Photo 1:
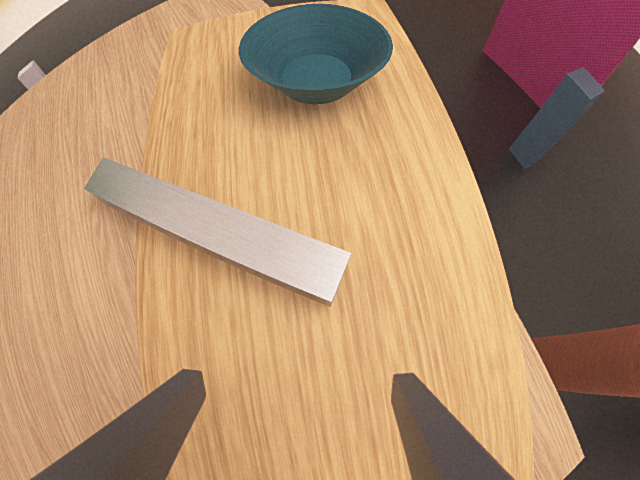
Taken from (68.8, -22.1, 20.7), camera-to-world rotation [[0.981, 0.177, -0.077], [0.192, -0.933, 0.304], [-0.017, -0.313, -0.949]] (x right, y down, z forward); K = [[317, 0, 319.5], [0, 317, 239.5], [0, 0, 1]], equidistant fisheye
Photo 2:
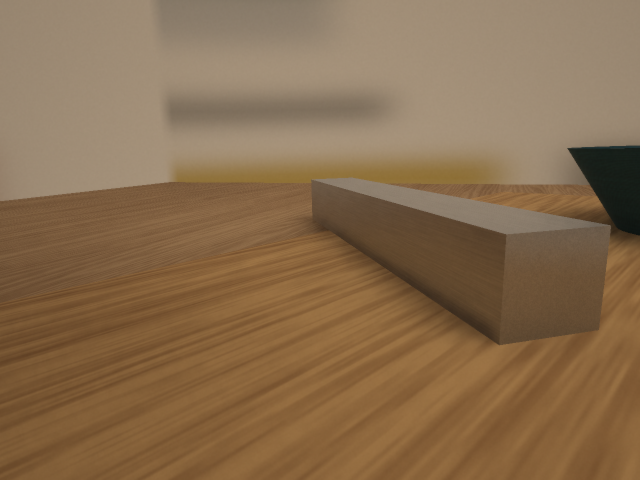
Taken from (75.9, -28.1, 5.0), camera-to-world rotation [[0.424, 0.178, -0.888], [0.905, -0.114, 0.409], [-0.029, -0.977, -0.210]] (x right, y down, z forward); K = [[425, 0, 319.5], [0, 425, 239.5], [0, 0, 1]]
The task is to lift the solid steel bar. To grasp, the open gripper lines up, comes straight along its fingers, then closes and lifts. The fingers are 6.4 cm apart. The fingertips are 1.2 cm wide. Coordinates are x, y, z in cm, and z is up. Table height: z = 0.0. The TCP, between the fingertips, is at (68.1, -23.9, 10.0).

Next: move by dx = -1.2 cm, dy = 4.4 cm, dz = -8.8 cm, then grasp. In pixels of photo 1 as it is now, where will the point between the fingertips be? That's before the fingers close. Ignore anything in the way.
(303, 293)

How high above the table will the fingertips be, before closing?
1.2 cm

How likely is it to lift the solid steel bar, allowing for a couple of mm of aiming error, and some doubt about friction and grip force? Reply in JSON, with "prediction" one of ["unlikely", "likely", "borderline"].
{"prediction": "unlikely"}
